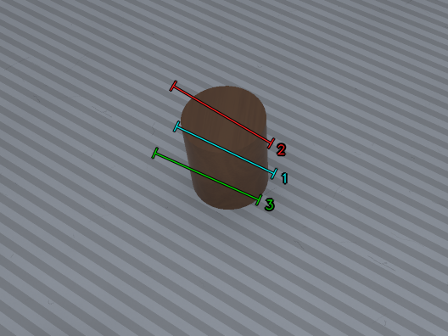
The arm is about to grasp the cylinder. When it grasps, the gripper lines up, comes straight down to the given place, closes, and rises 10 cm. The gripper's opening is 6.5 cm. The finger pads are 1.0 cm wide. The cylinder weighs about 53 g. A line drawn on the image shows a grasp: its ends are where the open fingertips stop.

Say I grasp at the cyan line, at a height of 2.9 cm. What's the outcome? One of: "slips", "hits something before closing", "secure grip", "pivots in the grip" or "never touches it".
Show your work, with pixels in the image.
Open fingertips: (176, 126) and (274, 173)
Way in: clear.
The fingers overlap it by 2.7 cm from their tips.
Width at the pads: 4.4 cm
Once gripped, the pads press on it head-on.
Weight: about 53 g
Center of mass: (227, 149), 0.2 cm horizontally from the middle of where it's gripped
The pads can hold that.
Answer: secure grip
